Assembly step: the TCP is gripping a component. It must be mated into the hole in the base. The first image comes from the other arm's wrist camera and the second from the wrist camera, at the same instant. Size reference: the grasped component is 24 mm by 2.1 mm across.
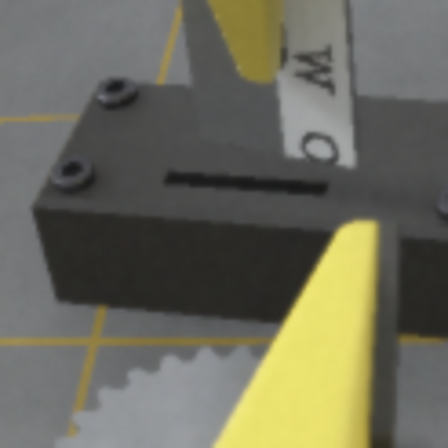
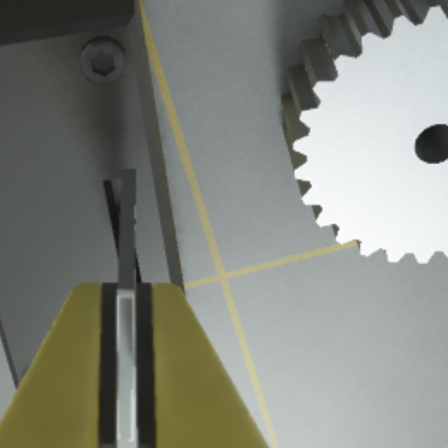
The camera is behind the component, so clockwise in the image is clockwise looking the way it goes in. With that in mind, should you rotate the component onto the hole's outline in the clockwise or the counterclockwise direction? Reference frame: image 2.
Rotate it in the counterclockwise direction.
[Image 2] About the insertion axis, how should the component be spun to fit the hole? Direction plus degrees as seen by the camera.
CCW 9.3°
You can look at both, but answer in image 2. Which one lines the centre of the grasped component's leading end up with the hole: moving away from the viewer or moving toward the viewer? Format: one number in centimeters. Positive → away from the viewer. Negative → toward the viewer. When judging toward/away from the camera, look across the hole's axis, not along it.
0.65
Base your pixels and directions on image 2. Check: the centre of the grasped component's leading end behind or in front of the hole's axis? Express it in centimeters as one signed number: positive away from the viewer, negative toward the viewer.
-0.65
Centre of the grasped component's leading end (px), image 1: (279, 150)
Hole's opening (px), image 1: (244, 183)
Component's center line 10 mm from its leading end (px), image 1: (272, 92)
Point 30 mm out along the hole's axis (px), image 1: (221, 10)
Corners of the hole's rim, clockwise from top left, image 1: (167, 170), (329, 182), (325, 196), (161, 184)
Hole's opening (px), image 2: (125, 246)
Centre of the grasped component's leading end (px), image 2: (128, 238)
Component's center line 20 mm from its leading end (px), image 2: (126, 316)
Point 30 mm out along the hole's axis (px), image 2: (125, 362)
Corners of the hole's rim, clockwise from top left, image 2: (102, 180), (122, 177), (146, 306), (128, 309)
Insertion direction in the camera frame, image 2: [0.00, -0.59, 0.80]
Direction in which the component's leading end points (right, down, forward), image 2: [0.02, -0.60, 0.80]
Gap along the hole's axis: 0.79 cm
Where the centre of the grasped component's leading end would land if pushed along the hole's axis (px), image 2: (128, 211)
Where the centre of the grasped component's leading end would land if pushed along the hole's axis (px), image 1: (284, 193)
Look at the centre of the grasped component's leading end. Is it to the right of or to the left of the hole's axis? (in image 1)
Right
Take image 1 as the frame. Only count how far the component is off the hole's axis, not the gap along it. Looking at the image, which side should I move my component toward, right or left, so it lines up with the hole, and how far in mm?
Left, 5.5 mm
